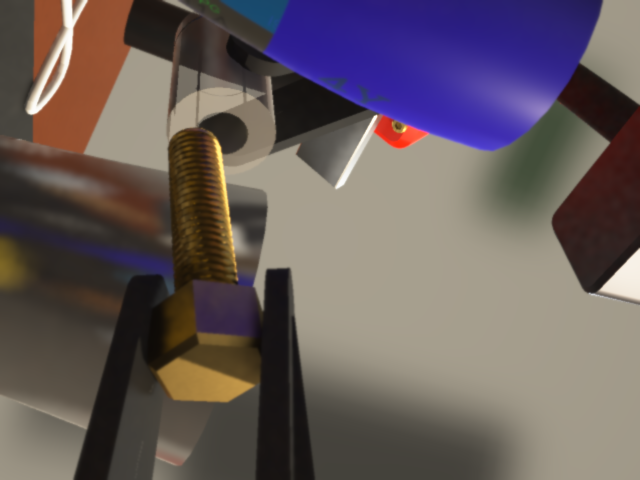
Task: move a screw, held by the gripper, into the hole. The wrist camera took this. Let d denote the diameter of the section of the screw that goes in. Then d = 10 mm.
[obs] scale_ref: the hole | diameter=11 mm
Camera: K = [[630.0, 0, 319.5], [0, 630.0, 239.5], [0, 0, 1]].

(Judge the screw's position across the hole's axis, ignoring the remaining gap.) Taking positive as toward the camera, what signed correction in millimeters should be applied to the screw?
-4.1 mm
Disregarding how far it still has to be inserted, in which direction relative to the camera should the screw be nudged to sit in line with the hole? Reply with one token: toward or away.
away
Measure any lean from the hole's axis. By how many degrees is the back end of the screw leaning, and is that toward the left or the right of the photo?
4.7°, toward the right.
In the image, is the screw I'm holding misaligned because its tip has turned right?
No
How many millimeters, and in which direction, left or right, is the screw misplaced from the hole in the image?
5.4 mm, left
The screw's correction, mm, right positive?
5.4 mm
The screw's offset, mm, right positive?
-5.4 mm
